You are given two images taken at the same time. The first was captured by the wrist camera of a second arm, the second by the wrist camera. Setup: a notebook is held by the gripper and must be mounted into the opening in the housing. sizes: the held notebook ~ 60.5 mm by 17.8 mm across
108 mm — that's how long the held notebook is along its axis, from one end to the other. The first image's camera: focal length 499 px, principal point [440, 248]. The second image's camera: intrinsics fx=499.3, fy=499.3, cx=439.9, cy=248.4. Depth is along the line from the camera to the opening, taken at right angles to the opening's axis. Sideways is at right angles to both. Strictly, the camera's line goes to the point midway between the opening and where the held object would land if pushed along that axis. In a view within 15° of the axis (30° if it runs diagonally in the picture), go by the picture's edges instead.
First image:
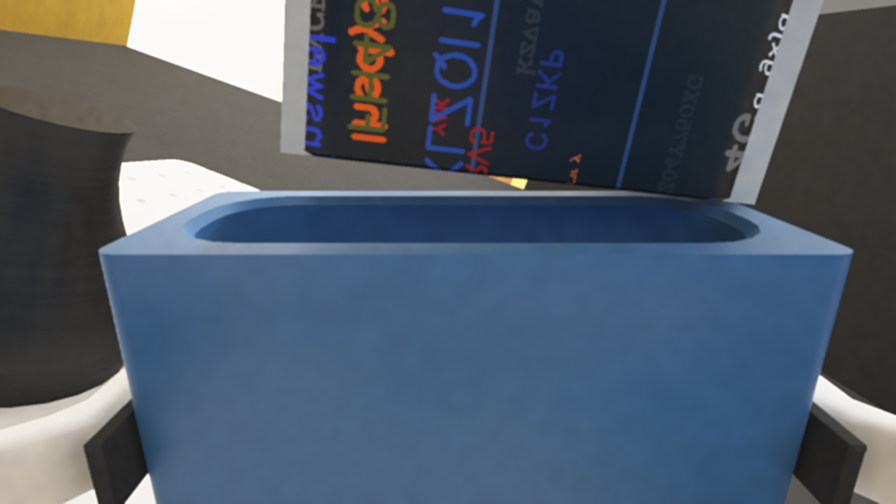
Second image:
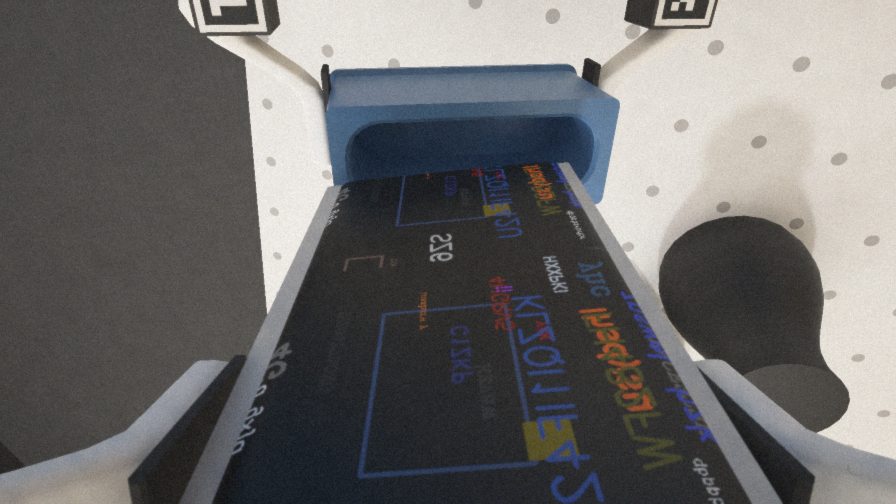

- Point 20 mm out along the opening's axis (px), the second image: [493, 193]
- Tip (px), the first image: [513, 167]
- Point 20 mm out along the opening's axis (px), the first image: [471, 34]

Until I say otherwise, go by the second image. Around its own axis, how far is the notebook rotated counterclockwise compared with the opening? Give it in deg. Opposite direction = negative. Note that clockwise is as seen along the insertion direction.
+6
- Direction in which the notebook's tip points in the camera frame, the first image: [-0.13, 0.94, 0.32]

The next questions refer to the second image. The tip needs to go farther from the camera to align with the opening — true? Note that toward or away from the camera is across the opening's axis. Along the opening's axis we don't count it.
No

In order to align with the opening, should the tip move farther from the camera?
No
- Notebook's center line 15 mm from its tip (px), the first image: [534, 50]

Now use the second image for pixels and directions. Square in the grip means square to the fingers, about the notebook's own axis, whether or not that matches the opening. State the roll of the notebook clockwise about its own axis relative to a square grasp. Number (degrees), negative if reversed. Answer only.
-6
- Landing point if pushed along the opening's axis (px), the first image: [512, 198]
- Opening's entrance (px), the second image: [475, 160]
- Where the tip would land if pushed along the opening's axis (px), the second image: [449, 196]
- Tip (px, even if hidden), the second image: [451, 203]

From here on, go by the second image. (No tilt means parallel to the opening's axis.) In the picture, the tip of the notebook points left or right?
right

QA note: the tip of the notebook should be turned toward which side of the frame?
Left
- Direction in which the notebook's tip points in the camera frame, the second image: [-0.01, -0.51, 0.86]
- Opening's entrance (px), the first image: [468, 215]

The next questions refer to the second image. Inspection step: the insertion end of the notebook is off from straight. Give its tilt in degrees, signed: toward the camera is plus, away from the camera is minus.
-3°

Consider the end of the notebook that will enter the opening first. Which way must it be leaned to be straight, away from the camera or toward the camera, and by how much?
Toward the camera, 3°

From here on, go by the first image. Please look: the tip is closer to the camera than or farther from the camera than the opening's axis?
Farther

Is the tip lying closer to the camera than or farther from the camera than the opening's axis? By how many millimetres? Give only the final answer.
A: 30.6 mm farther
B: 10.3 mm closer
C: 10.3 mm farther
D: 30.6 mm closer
C
